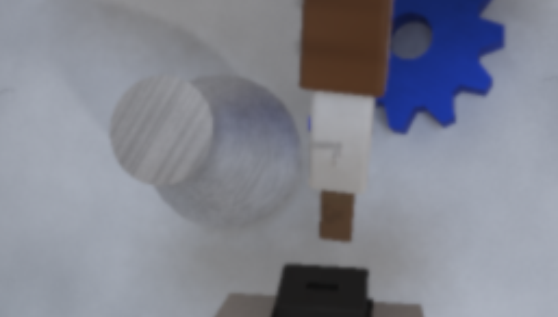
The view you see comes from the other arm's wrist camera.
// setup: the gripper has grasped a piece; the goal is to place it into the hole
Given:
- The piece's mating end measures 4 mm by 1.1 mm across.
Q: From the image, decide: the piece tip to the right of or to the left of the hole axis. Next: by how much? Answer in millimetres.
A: Right, 2 mm
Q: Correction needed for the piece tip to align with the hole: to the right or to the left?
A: Left
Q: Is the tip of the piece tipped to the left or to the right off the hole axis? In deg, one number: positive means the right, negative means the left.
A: -3
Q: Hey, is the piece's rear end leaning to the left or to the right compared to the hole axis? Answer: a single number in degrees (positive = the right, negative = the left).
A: 3
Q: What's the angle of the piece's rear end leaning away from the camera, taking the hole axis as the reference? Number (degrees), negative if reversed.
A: 3
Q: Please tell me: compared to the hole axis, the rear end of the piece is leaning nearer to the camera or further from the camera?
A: Further
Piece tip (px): [335, 238]
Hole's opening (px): [322, 285]
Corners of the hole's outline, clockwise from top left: [307, 281], [339, 283], [338, 289], [305, 287]
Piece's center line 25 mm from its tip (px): [346, 43]
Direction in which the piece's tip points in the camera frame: [-0.08, 0.80, 0.60]
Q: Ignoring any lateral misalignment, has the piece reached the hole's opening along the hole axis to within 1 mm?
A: No
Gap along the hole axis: 8 mm
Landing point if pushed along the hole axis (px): [335, 283]
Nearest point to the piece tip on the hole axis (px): [321, 240]
